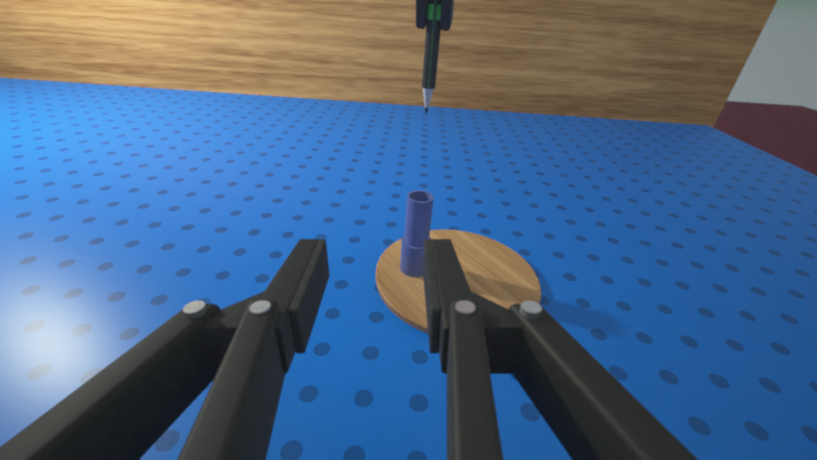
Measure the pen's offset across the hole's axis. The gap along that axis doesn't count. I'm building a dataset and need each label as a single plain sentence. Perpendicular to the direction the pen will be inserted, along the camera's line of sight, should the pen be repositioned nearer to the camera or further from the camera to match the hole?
It should be repositioned further from the camera.
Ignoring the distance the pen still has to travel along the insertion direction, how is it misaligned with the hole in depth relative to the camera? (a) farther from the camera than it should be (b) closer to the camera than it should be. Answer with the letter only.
b
